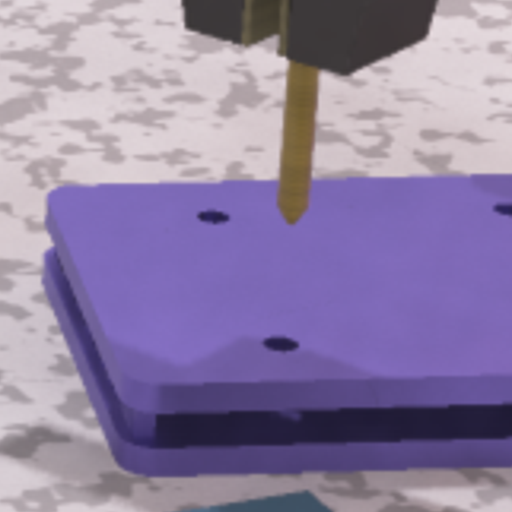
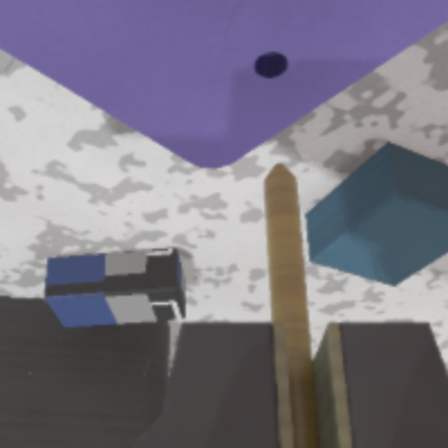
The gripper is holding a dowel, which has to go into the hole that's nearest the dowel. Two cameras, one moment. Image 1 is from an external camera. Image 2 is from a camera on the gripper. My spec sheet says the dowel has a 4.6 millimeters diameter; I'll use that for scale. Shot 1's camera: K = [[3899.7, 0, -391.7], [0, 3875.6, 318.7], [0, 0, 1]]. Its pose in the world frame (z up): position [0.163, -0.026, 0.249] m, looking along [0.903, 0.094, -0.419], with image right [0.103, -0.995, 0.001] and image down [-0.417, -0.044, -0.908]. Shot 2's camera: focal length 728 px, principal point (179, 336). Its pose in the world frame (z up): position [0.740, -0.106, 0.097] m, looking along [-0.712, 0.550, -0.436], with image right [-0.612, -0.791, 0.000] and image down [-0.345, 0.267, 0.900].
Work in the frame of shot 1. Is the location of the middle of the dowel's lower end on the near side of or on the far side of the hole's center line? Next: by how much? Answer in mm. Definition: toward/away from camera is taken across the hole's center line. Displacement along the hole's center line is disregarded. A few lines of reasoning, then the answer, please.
Shot 1: tip at (291, 223), hole at (280, 344)
Shot 2: tip at (278, 165), hole at (271, 65)
Let g be the gap along the axis, d the offset away from shot 1's camera, and s the offset to the right in shot 1
s ≈ 0.1 mm
In shot 1 it looks 17.0 mm out along the axis: 0.91 g + 0.42 d = 17.0
In shot 2 it looks 12.8 mm out along the axis: 0.7 g - 0.66 d - 0.28 s = 12.8
Solving: g = 18.6 mm, d = 0.3 mm
Answer: 0.3 mm to the far side
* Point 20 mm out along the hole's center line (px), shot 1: (291, 214)
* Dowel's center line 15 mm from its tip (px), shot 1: (299, 124)
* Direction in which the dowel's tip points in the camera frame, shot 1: [0.00, 0.91, 0.42]
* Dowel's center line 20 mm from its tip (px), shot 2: (288, 295)
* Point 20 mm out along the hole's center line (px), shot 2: (279, 175)
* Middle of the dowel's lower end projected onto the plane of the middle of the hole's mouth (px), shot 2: (271, 64)
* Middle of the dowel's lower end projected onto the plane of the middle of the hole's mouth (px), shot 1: (281, 343)
